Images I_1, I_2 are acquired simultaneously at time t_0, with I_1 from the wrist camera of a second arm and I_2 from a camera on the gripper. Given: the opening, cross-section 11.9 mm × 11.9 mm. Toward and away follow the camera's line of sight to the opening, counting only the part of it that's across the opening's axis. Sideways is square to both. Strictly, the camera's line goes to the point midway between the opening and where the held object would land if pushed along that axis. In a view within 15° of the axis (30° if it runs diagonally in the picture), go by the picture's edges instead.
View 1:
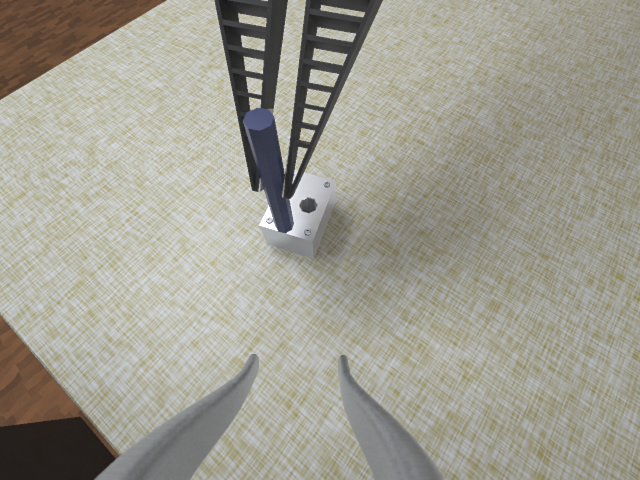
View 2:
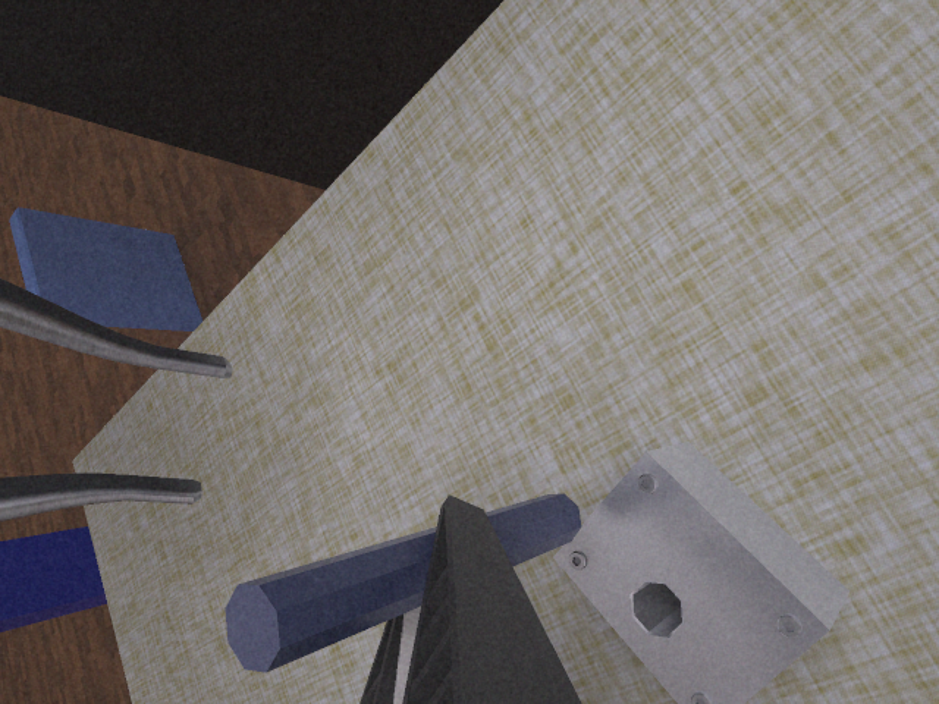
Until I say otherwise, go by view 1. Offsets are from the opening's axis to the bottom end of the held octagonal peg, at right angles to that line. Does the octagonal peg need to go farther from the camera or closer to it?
Farther from the camera, by 22.1 mm.
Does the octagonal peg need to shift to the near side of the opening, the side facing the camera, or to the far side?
far
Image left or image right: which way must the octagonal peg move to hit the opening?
Image right
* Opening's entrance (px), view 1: x=308, y=205
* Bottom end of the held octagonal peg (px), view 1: x=284, y=224
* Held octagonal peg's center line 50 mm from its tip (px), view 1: x=272, y=177
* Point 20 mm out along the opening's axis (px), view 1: x=307, y=189
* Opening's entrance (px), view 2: x=656, y=608
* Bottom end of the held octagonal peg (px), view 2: x=559, y=517
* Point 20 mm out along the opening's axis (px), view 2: x=623, y=634
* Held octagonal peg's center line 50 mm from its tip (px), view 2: x=426, y=565
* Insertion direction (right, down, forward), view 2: [0.58, 0.03, 0.81]
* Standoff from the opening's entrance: 16.2 mm
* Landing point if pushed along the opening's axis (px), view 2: x=589, y=507
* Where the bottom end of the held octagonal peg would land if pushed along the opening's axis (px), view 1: x=287, y=236
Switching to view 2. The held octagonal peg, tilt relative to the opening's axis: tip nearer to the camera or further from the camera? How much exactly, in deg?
0°
